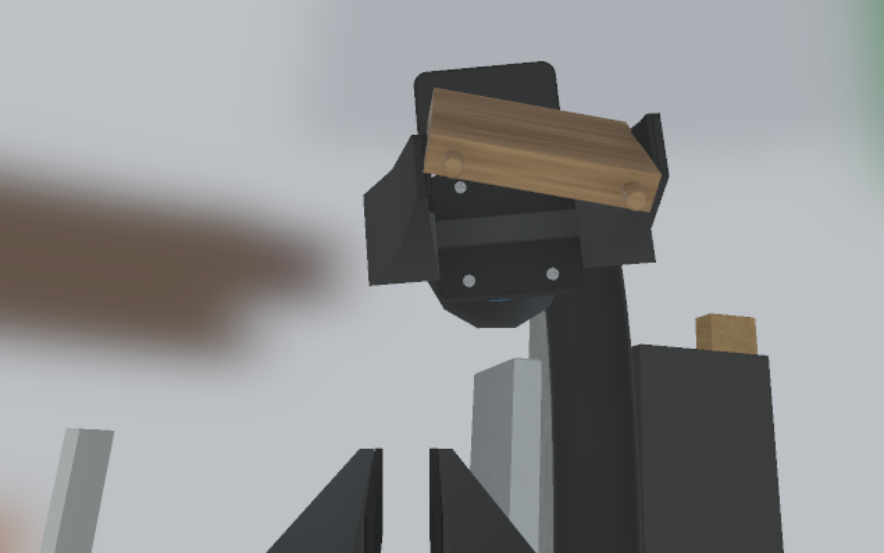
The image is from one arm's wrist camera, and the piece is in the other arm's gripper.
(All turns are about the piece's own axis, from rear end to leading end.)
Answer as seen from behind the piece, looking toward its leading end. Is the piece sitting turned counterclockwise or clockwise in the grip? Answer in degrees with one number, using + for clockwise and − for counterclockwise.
-15
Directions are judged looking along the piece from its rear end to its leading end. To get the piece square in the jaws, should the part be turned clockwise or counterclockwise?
clockwise
